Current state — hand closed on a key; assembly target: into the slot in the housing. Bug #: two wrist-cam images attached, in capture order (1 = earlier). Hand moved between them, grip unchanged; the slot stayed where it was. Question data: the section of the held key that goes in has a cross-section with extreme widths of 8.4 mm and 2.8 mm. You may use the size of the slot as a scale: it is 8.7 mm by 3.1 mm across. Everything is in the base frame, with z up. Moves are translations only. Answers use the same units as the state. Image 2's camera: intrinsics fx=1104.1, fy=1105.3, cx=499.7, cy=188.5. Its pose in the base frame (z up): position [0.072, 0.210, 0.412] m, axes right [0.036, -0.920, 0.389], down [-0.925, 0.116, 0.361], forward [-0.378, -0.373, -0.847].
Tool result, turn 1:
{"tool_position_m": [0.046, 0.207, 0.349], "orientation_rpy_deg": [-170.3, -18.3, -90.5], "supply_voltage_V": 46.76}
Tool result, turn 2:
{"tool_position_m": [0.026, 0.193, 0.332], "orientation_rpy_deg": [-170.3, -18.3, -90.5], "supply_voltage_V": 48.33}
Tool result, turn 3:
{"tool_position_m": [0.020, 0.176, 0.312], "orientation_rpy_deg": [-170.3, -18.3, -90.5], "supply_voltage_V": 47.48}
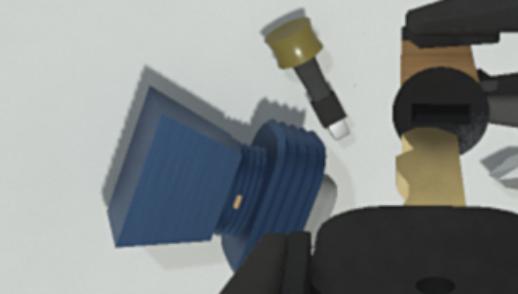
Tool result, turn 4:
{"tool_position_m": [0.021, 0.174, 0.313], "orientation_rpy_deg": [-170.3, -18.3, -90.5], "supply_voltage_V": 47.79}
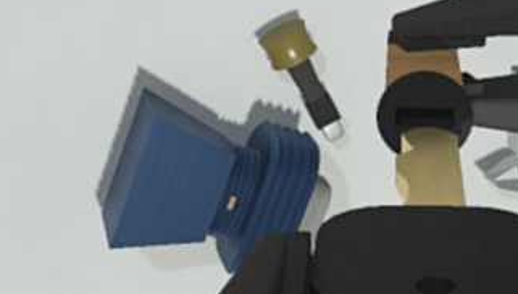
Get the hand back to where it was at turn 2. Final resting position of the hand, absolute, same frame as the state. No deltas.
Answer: [0.026, 0.193, 0.332]
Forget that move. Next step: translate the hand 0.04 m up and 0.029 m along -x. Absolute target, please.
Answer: [-0.008, 0.174, 0.353]
